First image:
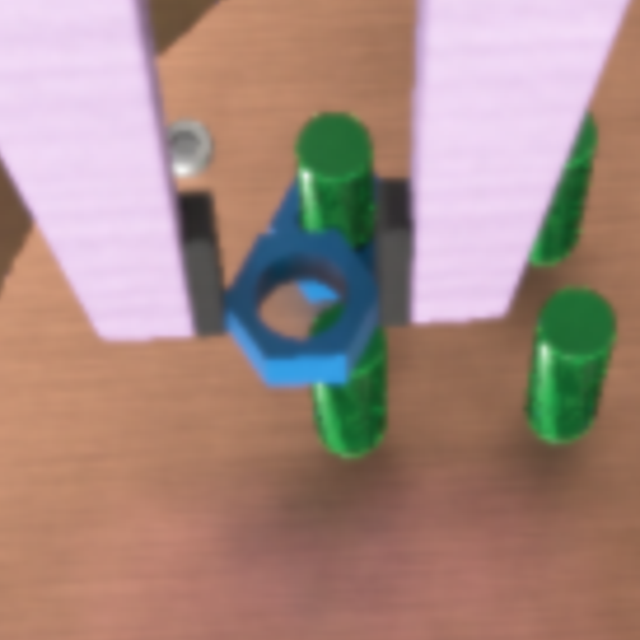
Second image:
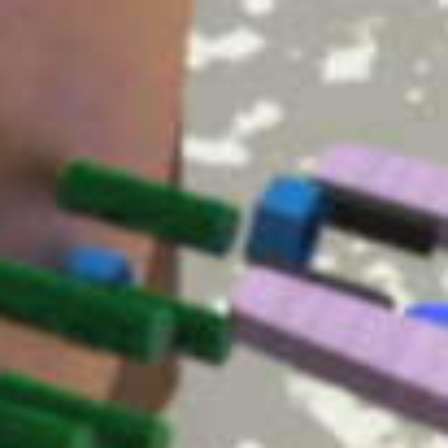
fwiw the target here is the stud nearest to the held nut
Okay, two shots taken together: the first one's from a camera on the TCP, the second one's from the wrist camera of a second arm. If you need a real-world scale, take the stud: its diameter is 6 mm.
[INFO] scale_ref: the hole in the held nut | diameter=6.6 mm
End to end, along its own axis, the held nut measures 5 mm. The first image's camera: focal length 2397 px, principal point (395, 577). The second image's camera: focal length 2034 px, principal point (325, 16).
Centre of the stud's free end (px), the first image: (347, 337)
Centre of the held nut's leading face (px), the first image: (303, 323)
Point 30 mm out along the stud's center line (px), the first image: (338, 155)
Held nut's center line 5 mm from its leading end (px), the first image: (301, 294)
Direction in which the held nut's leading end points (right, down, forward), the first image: [-0.01, 0.30, 0.95]
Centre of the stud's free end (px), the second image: (230, 232)
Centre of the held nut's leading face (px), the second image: (262, 223)
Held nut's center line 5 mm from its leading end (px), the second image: (307, 238)
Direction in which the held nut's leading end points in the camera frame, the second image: [-0.92, -0.28, 0.26]
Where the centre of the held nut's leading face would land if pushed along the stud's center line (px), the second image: (242, 217)
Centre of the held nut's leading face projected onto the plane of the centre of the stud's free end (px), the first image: (304, 335)
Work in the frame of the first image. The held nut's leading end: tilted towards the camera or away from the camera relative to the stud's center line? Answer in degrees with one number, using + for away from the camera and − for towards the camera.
-2
